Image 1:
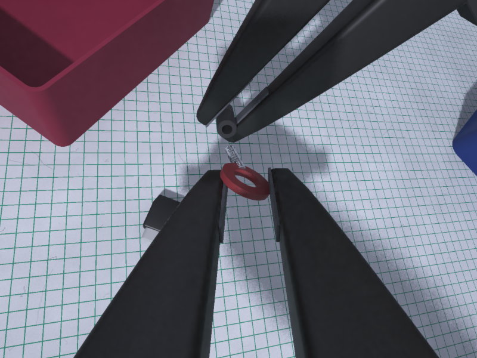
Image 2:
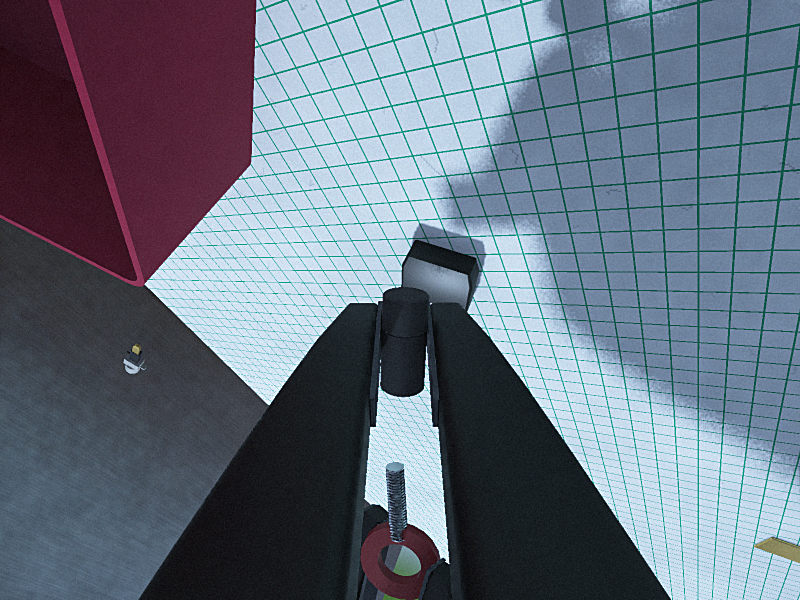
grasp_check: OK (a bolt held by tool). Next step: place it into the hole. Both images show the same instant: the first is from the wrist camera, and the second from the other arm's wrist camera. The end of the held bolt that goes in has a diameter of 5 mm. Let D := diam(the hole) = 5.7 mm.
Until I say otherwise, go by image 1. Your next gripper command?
Tilt the bolt's back end 9.2° to the left, pivoting on its leading end. Shift the bolt 2 mm away from the viewer. Then push it straight in.
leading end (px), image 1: [230, 148]
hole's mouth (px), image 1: [227, 129]
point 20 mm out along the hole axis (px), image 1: [229, 149]
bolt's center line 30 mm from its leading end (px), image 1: [247, 184]
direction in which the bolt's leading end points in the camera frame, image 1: [-0.25, -0.55, 0.80]
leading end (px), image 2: [394, 466]
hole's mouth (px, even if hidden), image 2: [402, 386]
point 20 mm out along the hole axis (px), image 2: [399, 456]
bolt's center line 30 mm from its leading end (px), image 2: [401, 568]
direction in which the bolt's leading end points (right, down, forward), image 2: [-0.06, -0.98, -0.20]
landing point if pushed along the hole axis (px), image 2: [397, 389]
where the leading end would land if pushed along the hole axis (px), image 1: [226, 127]
